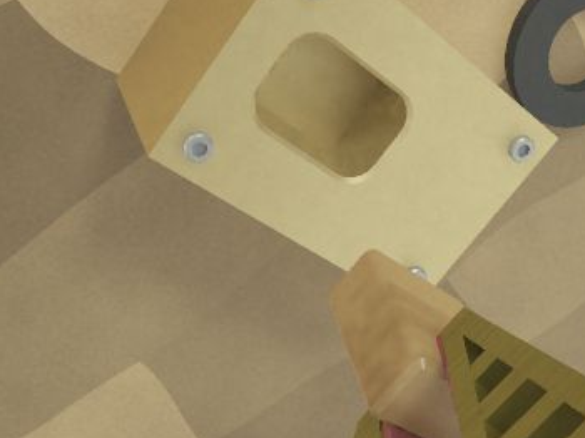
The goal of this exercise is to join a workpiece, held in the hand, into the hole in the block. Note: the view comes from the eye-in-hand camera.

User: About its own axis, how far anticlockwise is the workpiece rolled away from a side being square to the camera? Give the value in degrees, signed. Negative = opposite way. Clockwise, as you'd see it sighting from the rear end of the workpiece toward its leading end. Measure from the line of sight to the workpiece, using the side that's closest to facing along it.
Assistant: 28.9
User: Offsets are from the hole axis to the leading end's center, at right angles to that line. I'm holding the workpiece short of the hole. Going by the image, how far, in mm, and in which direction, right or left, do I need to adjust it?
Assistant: 4.9 mm, right
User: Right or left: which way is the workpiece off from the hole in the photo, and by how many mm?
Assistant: Left, 4.9 mm
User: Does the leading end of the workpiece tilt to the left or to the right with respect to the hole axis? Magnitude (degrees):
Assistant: Right, 6.6 deg
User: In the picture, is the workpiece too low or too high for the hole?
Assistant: It's too low in the picture.
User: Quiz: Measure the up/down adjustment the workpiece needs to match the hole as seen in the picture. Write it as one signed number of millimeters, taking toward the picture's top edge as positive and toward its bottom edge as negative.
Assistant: +9.7 mm
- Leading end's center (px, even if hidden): (395, 298)
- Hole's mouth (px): (335, 112)
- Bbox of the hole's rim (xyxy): [257, 38, 407, 178]
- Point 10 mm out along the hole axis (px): (355, 137)
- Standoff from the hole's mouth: 39.6 mm
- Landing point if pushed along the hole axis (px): (308, 172)
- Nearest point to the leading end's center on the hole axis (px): (430, 229)
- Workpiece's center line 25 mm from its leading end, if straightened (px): (472, 411)
